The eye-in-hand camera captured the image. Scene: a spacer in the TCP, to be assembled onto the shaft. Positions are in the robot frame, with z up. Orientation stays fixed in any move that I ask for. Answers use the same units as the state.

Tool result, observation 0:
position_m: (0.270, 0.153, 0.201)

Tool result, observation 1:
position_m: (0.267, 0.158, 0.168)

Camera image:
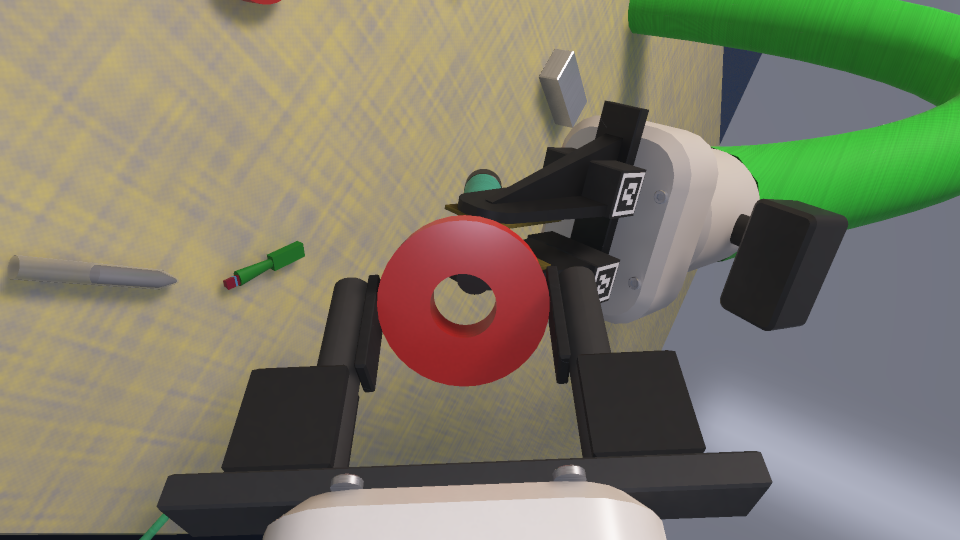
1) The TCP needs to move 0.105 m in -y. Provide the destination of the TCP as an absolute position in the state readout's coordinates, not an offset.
(0.267, 0.053, 0.168)
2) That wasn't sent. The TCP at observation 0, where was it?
(0.270, 0.153, 0.201)
